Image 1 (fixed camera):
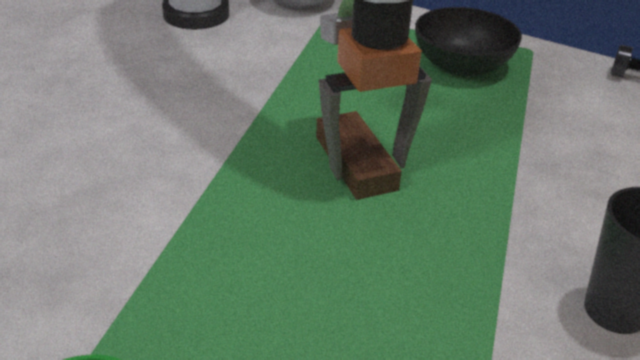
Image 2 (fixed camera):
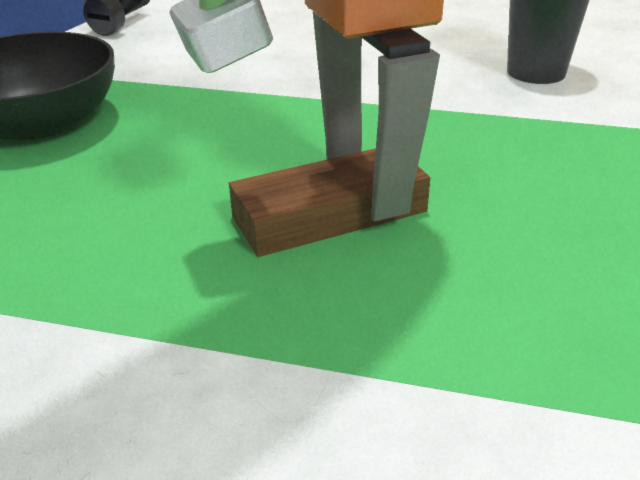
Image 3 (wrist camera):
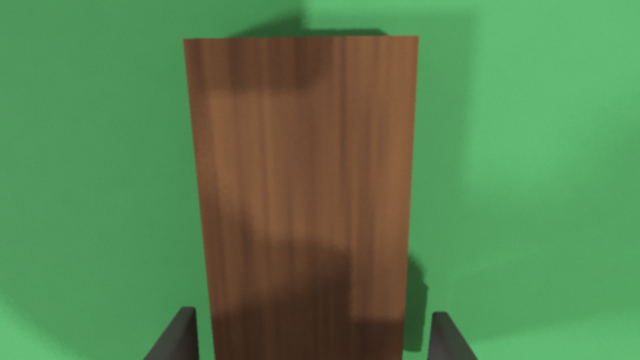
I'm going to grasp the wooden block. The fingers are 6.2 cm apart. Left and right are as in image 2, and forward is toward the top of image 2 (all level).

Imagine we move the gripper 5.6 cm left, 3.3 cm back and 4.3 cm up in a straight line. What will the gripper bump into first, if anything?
Nothing
